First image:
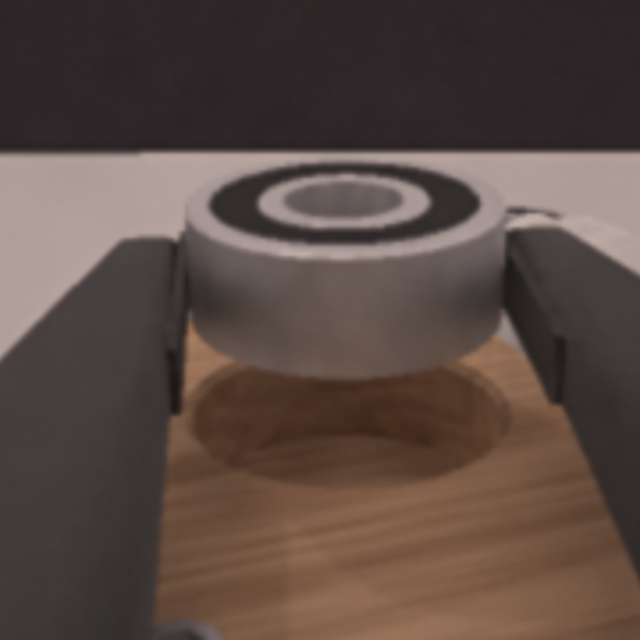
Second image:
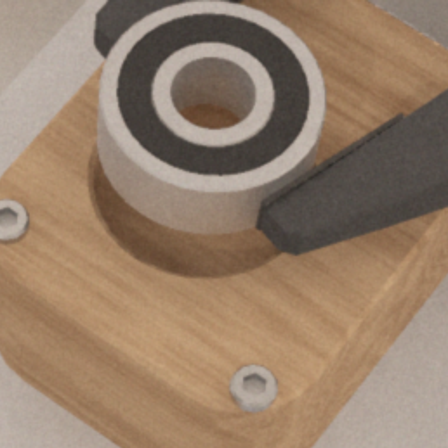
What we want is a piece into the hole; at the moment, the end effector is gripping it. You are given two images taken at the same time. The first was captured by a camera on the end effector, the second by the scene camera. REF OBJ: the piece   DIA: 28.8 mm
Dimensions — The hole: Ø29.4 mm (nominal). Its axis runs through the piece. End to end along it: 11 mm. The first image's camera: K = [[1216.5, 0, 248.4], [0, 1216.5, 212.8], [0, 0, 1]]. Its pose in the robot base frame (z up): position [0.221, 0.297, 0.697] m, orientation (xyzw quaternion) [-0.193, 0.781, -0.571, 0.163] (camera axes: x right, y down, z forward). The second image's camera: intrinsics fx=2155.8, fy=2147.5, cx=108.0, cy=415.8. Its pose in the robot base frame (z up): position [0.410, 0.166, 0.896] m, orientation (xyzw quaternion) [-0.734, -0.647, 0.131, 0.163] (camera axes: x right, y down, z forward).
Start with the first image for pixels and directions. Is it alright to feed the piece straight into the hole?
Yes. It's lined up and straight, so guide it straight in.
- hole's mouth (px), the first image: (345, 405)
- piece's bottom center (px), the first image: (344, 309)
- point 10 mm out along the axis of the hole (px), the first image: (344, 308)
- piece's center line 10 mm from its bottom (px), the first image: (343, 207)
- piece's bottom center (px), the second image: (206, 138)
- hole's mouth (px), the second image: (202, 177)
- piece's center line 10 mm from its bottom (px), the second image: (212, 96)
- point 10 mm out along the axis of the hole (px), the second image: (206, 138)
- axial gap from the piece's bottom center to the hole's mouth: 0.010 m
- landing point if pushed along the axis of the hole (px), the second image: (202, 177)
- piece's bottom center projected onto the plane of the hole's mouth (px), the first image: (345, 405)
